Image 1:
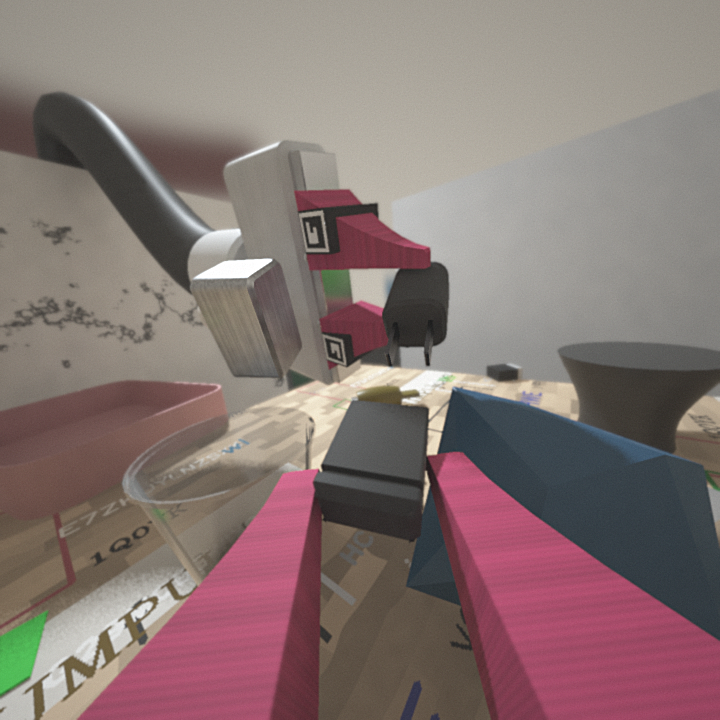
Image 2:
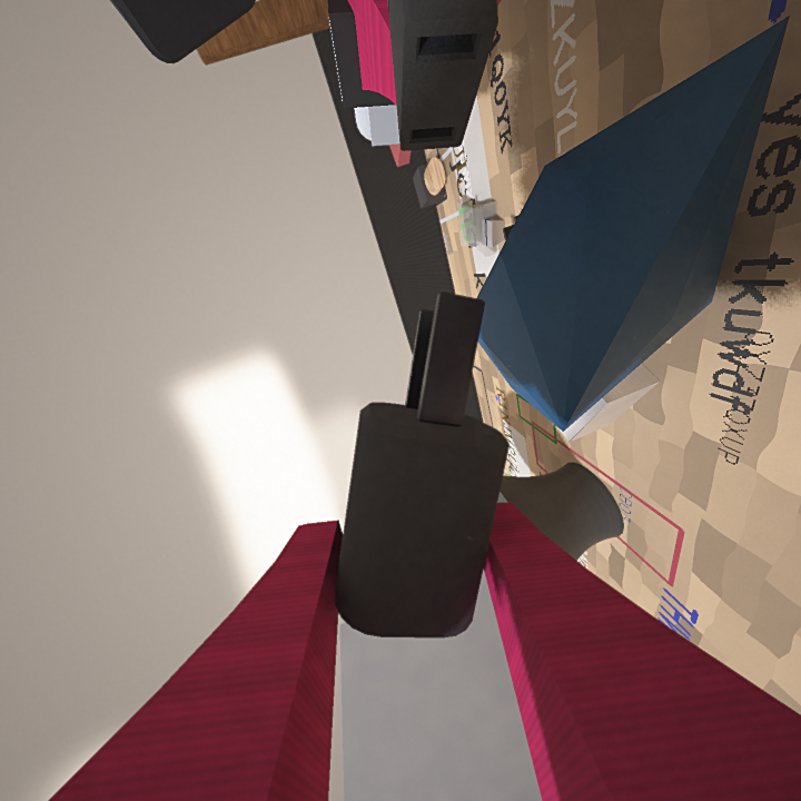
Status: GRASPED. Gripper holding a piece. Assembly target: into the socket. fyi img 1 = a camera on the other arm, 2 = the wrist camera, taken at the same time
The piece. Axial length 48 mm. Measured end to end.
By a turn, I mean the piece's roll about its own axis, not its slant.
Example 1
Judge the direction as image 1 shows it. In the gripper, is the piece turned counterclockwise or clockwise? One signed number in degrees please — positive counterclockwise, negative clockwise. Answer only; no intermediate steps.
5

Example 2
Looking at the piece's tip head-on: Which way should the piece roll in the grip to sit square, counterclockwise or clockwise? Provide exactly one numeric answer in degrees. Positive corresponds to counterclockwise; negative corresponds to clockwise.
-5

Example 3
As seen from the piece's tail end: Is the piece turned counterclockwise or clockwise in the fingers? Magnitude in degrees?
5 deg clockwise

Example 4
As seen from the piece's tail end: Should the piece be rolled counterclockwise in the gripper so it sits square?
Yes
